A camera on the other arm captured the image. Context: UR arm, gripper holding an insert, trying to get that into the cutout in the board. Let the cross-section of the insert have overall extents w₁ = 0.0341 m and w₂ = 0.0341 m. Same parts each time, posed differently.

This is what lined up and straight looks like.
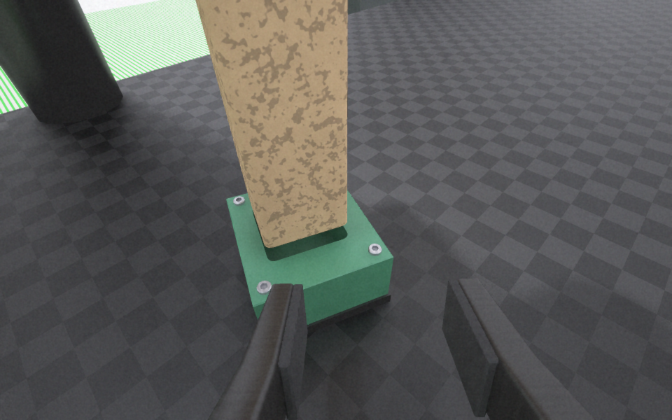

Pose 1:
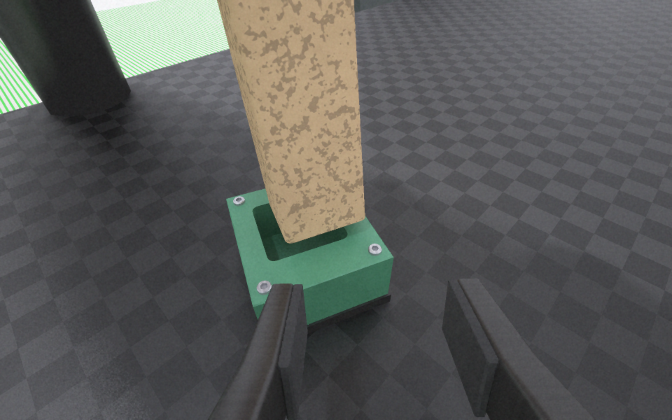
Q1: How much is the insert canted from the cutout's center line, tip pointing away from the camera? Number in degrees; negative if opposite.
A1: -8
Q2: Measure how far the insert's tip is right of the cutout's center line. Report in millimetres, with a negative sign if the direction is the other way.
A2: +7.8
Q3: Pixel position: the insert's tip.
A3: (314, 209)
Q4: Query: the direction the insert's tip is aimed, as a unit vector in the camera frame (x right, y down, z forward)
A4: [0.09, 0.81, 0.58]

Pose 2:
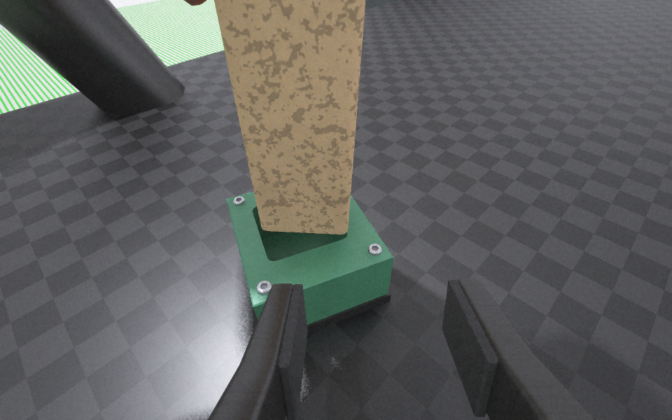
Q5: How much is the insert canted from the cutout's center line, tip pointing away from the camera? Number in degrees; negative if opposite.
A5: +3
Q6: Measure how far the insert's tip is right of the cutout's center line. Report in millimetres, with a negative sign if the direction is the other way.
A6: +5.4
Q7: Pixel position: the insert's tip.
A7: (308, 202)
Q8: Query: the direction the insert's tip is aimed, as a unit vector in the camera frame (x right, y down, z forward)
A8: [-0.02, 0.70, 0.71]

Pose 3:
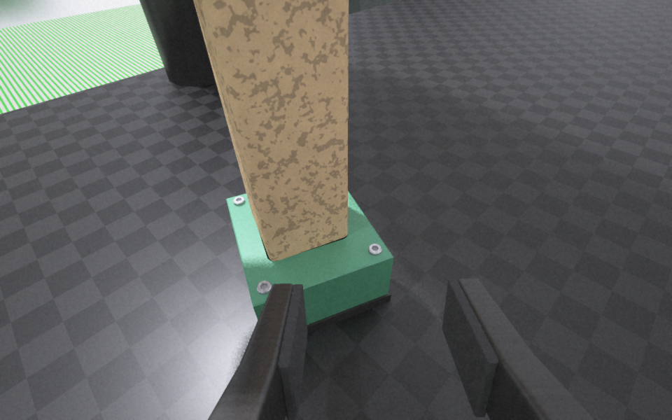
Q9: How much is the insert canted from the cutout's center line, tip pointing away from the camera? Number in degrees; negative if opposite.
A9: 0
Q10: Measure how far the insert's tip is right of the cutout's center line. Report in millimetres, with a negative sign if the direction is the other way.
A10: 0.0
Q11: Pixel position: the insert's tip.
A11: (297, 221)
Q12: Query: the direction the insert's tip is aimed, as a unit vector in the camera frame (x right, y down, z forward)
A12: [0.02, 0.73, 0.69]

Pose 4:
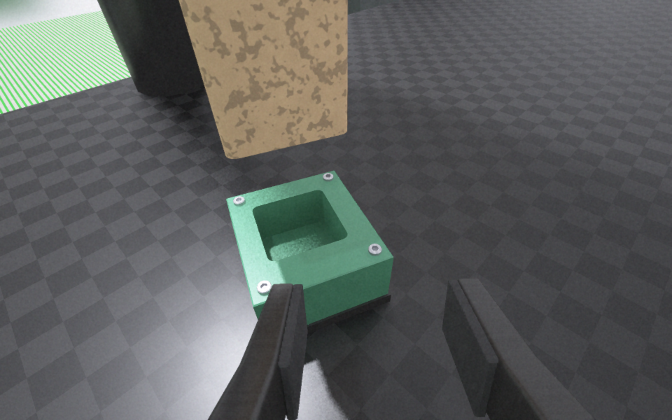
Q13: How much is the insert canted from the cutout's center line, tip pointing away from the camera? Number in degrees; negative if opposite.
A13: 0
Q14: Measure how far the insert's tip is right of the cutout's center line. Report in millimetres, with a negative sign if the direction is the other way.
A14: -2.2
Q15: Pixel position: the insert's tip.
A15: (275, 118)
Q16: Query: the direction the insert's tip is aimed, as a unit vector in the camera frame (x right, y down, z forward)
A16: [0.02, 0.73, 0.69]
